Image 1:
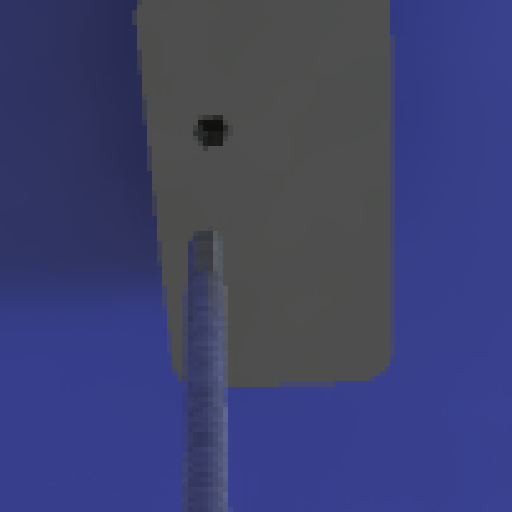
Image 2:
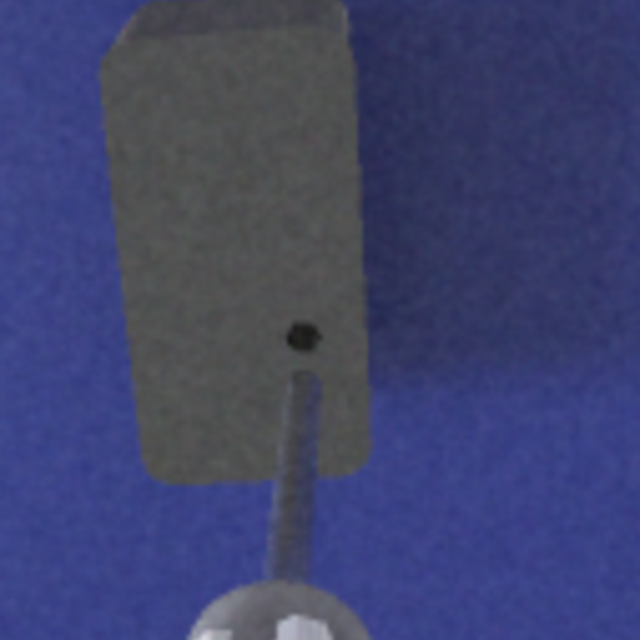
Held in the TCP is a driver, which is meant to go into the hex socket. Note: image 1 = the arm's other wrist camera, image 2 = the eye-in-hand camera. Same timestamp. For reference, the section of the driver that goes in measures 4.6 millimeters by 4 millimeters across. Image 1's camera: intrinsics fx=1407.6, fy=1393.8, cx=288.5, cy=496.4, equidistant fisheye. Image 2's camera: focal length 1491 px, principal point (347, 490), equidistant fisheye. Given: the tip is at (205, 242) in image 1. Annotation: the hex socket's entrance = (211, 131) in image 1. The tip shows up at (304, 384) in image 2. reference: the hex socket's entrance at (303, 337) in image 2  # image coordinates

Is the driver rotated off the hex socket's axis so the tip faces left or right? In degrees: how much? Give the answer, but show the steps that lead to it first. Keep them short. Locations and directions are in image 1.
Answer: Tip at (205, 242)
50 mm back along its center line: (206, 507)
If it were straight, that would be at (191, 495)
The difference has a component of 15.4 px right
At about 10.03 px/mm, that's 15.4 / 10.03 = 1.5 mm
Its rear end leans asin(1.5 / 50) = 2° that way, so its tip points left
Answer: Left, 2°
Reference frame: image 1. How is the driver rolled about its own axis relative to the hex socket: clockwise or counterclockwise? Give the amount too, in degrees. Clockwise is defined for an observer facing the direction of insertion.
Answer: Hard to tell from this view: somewhere between 8° clockwise and 32° counterclockwise. A closer look or another angle would help.
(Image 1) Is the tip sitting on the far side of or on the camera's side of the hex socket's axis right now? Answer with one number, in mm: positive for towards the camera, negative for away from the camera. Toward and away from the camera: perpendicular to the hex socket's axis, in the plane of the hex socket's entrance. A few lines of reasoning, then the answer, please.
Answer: Image 1: tip at (205, 242), hex socket at (211, 131)
Image 2: tip at (304, 384), hex socket at (303, 337)
Let g be the gap along the axis, d the offset away from image 1's camera, and s the offset to the right in image 1
s ≈ 0.1 mm
In image 1 it looks 14.3 mm out along the axis: 0.44 g + 0.9 d = 14.3
In image 2 it looks 6.0 mm out along the axis: 0.38 g - 0.92 d - 0.05 s = 6.0
Solving: g = 24.9 mm, d = 3.7 mm
Answer: -3.7
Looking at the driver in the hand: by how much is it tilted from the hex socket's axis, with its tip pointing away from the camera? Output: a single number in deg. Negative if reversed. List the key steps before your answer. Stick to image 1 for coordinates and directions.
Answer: If it were straight, the driver would be seen about 30° from end-on
It's seen about 32° from end-on
Its rear end leans 32 - 30 = 2° away from the camera, so its tip points towards the camera
Answer: -2
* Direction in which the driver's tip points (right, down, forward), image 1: [-0.05, -0.68, 0.73]
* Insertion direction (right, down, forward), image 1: [-0.02, -0.65, 0.76]
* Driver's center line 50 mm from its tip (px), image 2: (287, 575)
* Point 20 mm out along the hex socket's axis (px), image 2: (302, 394)
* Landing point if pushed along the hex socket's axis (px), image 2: (304, 314)
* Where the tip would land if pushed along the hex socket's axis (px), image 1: (210, 155)
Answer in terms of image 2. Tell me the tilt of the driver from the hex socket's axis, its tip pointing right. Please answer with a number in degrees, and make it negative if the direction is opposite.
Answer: +2
